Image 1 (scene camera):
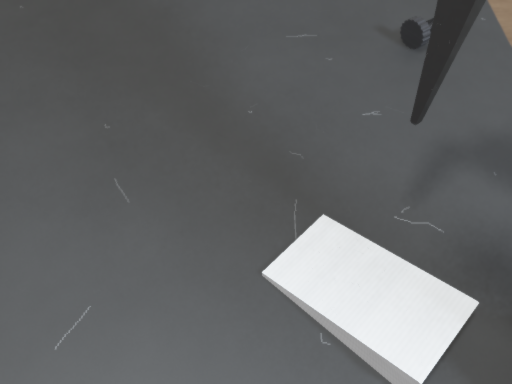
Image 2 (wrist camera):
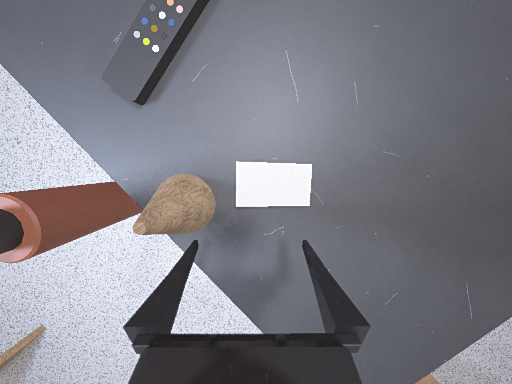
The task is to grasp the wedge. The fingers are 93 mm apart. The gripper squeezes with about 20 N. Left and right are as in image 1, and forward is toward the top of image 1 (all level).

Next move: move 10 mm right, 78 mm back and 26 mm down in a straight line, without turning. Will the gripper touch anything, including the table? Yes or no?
Yes
